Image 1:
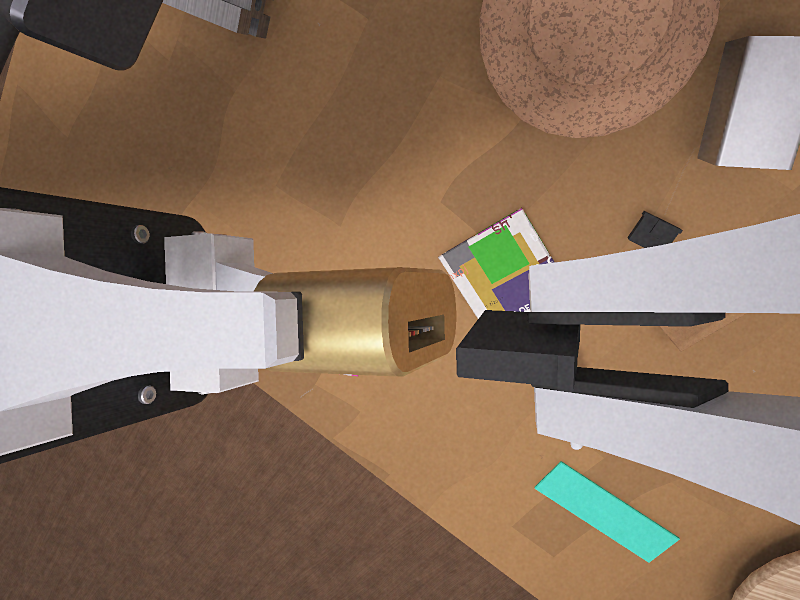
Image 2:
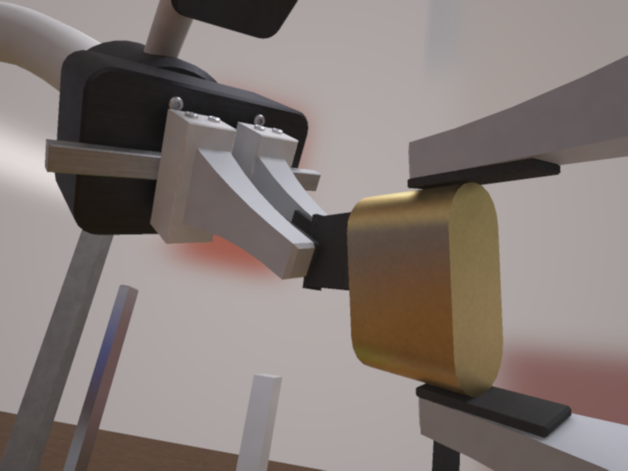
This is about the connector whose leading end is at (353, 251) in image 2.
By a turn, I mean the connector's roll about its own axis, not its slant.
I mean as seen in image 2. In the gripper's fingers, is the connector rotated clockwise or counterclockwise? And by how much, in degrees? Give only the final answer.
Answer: Clockwise, 13°
